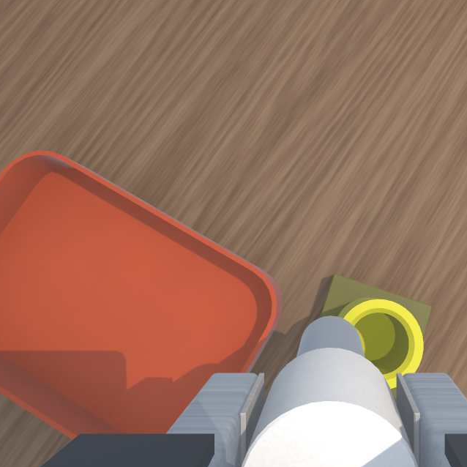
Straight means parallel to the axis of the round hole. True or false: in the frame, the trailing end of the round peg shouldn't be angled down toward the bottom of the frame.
True
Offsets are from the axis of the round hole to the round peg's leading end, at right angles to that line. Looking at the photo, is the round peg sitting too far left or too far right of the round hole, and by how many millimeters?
Too far left, 20.7 mm
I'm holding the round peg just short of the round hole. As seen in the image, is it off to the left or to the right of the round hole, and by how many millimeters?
To the left, 20.7 mm
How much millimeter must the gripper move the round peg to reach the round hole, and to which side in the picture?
20.7 mm to the right
